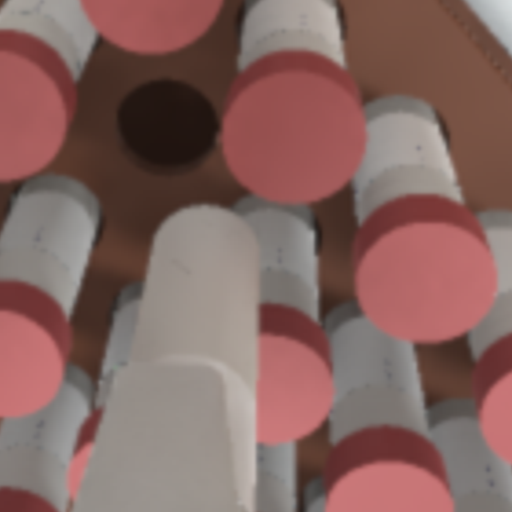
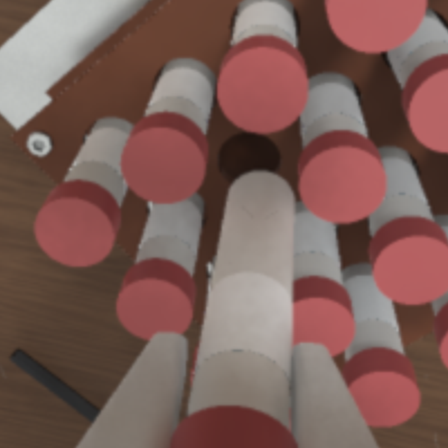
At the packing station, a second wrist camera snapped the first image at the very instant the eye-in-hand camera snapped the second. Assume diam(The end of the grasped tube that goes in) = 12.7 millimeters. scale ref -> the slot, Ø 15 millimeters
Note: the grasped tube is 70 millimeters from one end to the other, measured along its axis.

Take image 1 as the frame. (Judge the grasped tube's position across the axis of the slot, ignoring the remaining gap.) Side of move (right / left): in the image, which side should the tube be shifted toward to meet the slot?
Left
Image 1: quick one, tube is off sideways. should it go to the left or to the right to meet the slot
to the left
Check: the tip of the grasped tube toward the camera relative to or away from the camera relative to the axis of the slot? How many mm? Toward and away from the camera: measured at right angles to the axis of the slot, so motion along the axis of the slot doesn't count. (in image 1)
away, 1.7 mm
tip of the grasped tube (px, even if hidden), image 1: (206, 250)
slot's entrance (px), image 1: (166, 128)
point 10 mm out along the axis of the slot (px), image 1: (160, 156)
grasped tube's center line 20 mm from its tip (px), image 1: (196, 334)
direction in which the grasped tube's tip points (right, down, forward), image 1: [0.12, -0.39, 0.91]
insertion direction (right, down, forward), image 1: [0.13, -0.42, 0.90]
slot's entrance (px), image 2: (249, 161)
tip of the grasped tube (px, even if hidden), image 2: (261, 198)
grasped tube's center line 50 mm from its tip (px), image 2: (242, 377)
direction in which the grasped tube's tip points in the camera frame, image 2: [0.12, -0.45, 0.88]
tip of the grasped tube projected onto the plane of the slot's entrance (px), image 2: (263, 133)
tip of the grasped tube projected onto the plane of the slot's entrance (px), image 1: (218, 148)
